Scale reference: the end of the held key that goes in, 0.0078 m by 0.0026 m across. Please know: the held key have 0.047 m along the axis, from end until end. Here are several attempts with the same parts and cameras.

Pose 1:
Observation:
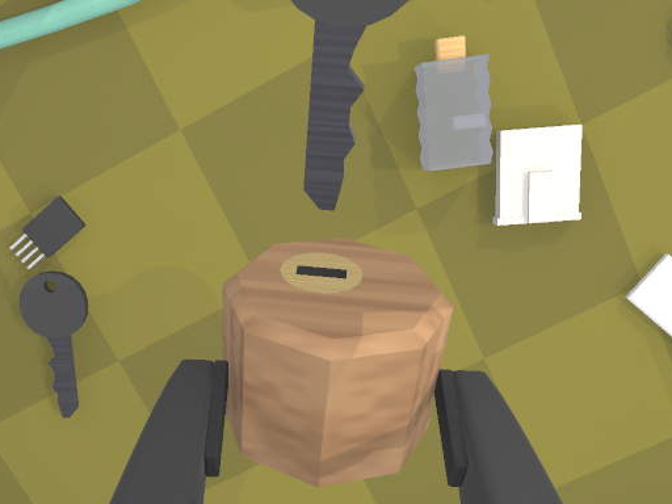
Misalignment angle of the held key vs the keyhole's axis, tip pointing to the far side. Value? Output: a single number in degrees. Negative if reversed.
0
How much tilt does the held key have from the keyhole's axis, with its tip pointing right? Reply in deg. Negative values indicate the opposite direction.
0
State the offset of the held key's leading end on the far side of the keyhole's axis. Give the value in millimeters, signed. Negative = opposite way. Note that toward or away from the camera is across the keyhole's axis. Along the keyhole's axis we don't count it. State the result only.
0.0
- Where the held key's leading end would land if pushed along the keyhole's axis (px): (321, 272)
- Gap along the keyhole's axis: 11.6 mm

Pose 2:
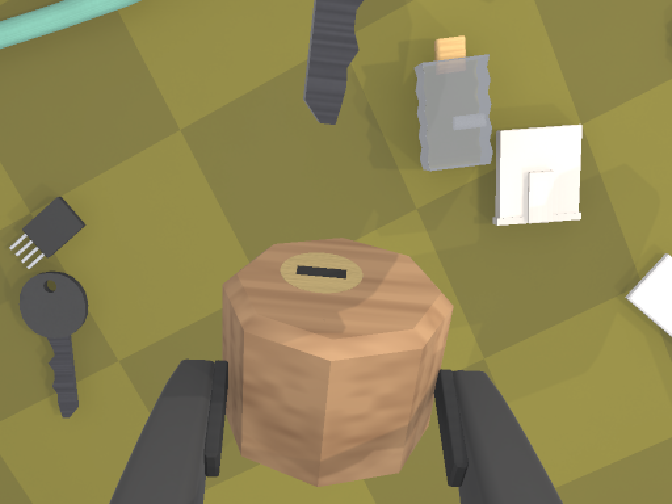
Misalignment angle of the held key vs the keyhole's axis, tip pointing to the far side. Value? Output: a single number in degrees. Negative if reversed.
-15
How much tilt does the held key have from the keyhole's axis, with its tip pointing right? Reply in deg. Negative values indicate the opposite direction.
-2
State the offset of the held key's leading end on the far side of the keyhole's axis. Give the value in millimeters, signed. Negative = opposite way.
5.1
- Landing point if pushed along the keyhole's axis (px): (315, 257)
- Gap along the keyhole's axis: 23.0 mm

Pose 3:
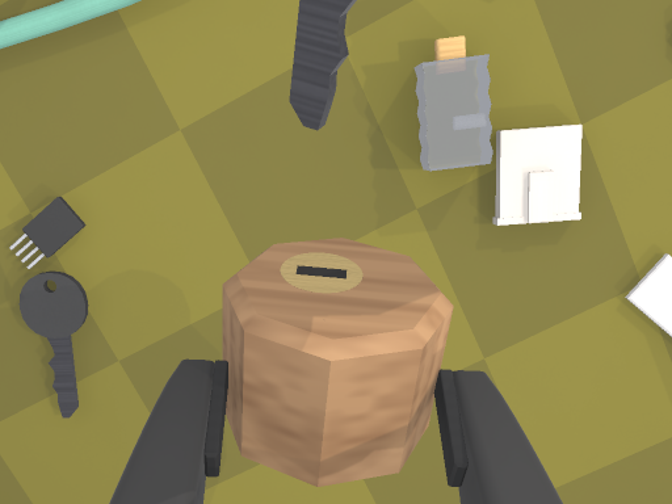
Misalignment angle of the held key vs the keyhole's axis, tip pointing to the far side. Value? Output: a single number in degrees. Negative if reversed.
5
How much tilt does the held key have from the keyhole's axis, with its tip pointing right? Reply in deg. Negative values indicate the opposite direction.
-3
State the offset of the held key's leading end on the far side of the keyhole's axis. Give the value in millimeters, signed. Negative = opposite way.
0.0
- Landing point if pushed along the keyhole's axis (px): (303, 270)
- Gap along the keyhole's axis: 24.2 mm

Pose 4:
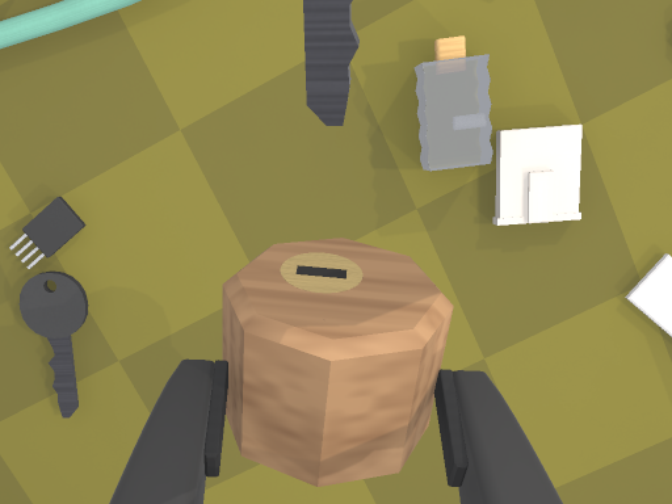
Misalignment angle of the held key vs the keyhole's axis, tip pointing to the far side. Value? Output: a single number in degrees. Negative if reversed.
5
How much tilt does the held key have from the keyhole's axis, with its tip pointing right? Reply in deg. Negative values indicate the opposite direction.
5
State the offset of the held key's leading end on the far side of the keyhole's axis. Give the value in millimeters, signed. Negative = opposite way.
-3.5
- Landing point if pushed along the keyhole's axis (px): (321, 282)
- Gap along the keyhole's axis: 26.1 mm

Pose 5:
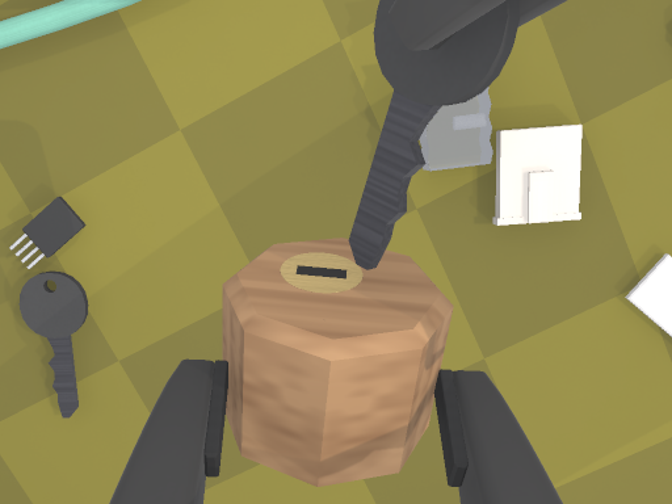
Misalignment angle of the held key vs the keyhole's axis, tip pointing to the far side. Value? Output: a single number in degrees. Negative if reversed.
-6
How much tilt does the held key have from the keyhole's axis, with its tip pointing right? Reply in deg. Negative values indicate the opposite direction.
-10
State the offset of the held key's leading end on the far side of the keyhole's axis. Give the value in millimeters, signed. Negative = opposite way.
-0.3
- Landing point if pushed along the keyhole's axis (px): (364, 277)
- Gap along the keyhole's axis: 2.1 mm

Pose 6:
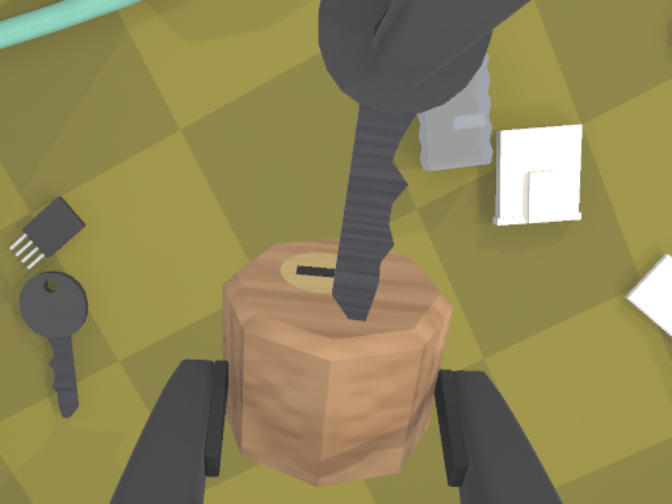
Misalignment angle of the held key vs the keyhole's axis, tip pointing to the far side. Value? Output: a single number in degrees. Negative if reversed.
-16
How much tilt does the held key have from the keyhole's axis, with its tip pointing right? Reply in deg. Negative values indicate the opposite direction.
-2
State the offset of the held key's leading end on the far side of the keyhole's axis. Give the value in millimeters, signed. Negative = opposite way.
-23.6
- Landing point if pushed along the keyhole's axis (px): (352, 355)
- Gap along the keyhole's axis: 6.3 mm

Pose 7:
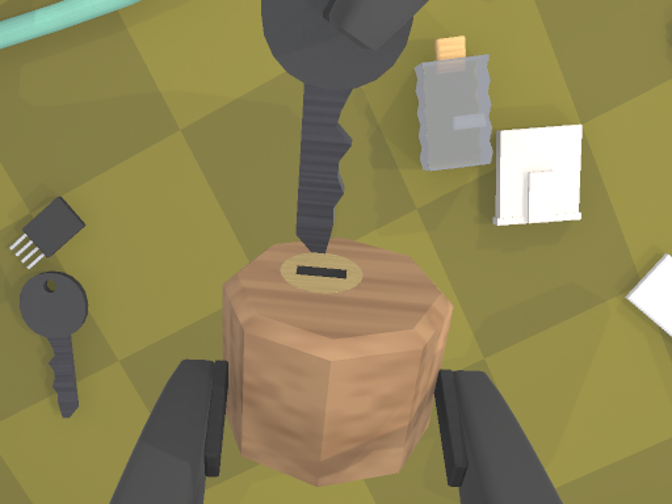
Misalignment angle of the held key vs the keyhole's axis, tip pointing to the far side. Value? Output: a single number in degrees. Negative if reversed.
2
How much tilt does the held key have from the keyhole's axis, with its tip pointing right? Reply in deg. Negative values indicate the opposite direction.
0
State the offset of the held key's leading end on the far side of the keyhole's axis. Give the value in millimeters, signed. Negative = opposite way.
2.0
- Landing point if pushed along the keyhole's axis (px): (317, 266)
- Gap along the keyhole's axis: 3.2 mm

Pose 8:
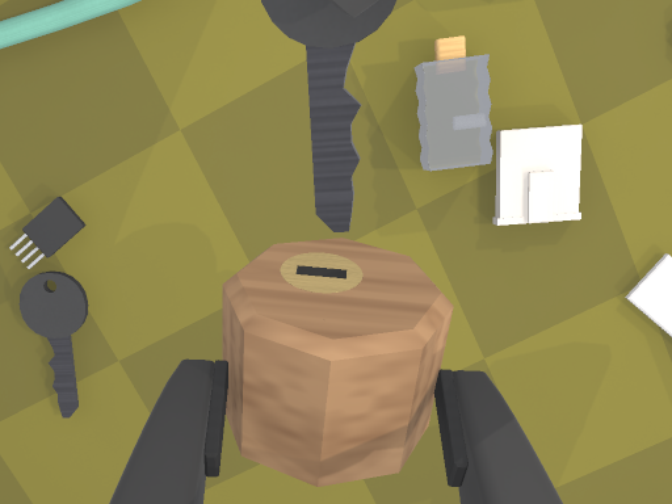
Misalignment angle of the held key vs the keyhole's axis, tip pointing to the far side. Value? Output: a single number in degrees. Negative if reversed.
-13
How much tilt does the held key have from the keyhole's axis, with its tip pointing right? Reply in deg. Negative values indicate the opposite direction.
8
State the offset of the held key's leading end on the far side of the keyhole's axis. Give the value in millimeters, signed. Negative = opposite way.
-0.8
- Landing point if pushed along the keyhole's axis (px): (337, 275)
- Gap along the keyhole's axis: 8.2 mm
